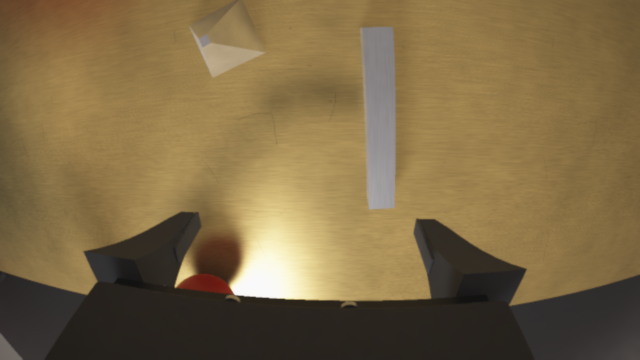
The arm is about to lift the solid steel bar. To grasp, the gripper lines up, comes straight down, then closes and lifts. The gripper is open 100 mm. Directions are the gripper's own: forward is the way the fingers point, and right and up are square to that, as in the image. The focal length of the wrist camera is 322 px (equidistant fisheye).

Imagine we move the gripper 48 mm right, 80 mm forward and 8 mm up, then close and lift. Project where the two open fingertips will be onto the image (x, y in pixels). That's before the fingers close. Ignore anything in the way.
[311, 144] and [456, 149]

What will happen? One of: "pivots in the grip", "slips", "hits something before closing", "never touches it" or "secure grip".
never touches it

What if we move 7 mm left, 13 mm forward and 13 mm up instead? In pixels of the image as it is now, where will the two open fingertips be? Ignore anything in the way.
[191, 181] and [397, 186]

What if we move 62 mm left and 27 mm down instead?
[116, 250] and [282, 266]

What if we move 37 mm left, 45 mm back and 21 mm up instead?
[69, 228] and [335, 250]

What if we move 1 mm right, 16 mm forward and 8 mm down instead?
[214, 215] and [407, 220]

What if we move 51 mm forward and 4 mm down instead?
[230, 179] and [394, 183]

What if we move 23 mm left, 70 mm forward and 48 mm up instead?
[197, 89] and [359, 88]

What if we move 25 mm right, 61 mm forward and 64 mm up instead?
[268, 62] and [444, 69]
